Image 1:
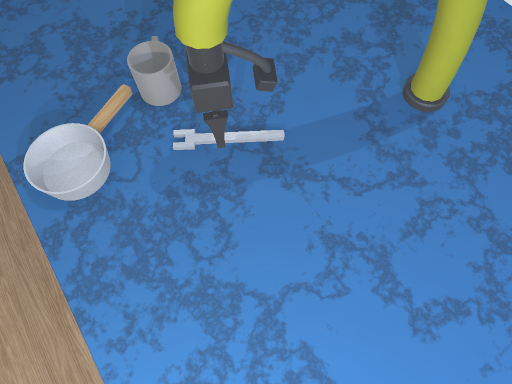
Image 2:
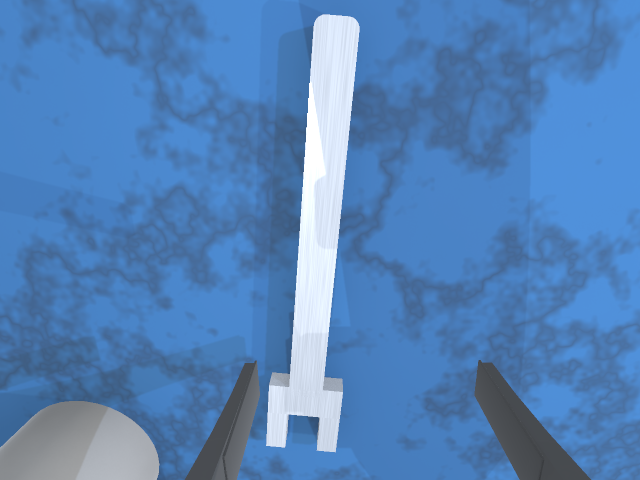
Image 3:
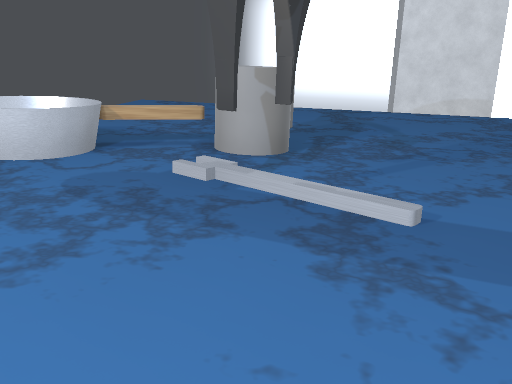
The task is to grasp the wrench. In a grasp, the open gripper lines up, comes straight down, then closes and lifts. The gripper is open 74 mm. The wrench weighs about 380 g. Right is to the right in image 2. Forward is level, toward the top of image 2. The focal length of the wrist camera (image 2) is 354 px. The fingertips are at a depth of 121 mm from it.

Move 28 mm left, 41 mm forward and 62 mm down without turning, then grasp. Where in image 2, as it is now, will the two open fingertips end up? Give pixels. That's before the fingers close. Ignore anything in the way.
(222, 220) and (376, 217)

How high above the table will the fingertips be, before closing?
5 mm

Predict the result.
It's held firmly, and lifts cleanly.
